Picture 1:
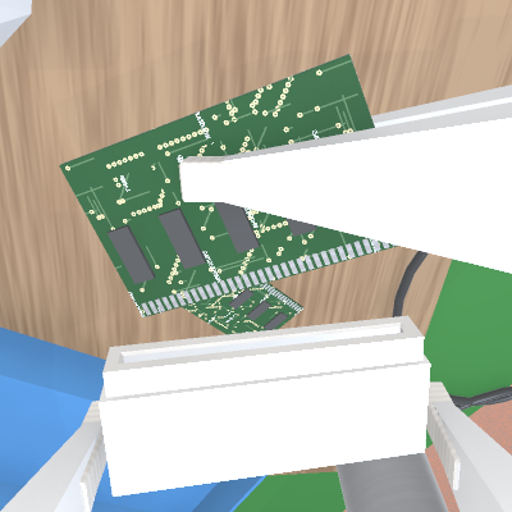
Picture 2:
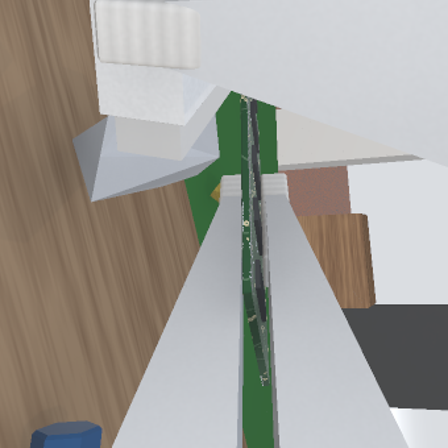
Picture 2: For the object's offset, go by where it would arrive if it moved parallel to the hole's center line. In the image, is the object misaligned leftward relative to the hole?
No
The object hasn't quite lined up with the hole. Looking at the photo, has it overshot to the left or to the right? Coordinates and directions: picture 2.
It has overshot to the right.
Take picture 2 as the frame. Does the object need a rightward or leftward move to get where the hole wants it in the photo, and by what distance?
Leftward, 2.5 mm
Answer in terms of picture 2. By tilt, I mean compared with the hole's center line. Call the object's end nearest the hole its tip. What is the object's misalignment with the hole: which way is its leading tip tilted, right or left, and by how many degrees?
Left, 5.4 degrees
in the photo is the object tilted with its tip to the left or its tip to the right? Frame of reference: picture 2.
left
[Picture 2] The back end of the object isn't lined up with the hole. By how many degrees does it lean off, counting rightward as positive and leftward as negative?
+5.4°
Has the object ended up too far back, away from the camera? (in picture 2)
No
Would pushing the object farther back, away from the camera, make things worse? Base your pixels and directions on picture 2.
No
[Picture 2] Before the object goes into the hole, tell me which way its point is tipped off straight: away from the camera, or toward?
Toward
